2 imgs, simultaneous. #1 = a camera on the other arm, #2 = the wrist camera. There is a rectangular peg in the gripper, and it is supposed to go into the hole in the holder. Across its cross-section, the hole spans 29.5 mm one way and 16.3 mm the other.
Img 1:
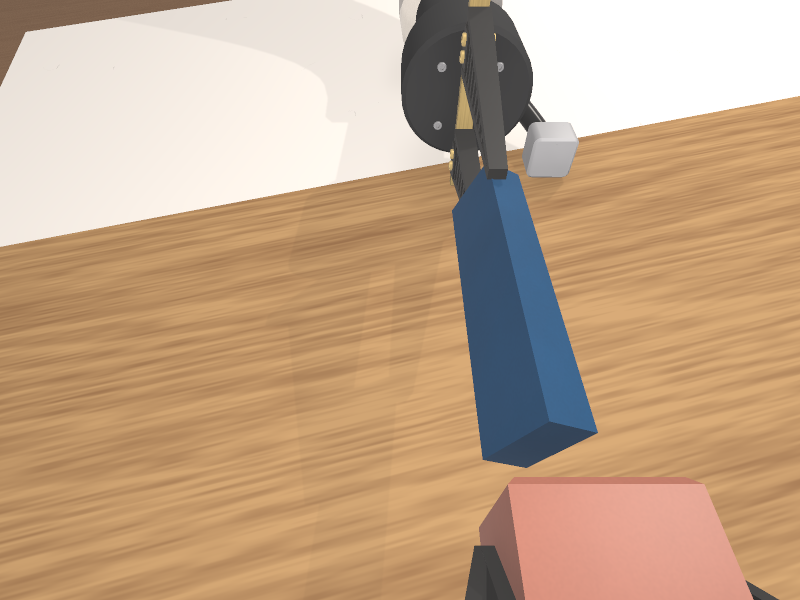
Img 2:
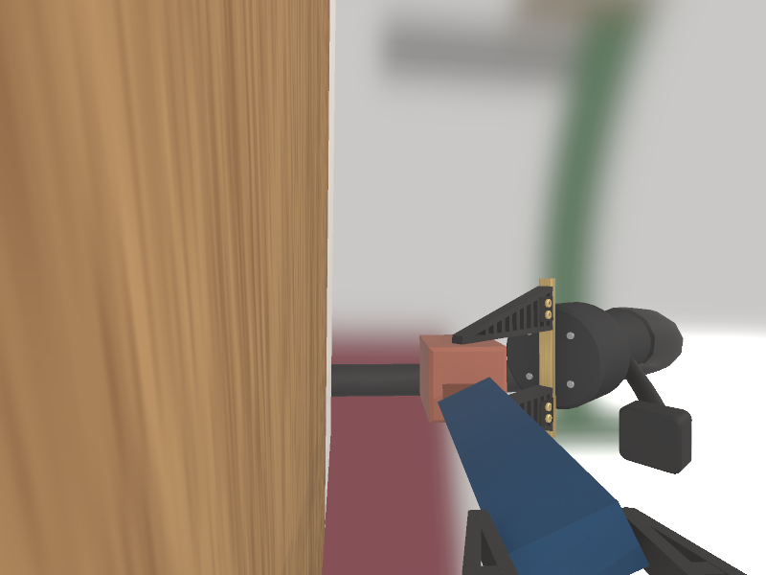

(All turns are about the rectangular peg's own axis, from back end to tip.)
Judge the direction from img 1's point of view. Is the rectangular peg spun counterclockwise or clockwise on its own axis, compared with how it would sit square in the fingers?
Clockwise

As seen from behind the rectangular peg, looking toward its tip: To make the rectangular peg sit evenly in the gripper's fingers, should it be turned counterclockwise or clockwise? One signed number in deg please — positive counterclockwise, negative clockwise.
-26

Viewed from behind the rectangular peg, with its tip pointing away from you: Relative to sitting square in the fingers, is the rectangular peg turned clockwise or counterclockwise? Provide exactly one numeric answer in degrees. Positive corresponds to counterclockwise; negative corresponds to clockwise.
26

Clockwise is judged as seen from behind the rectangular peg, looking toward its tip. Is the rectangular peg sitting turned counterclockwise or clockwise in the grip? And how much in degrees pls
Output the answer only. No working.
Counterclockwise, 26°
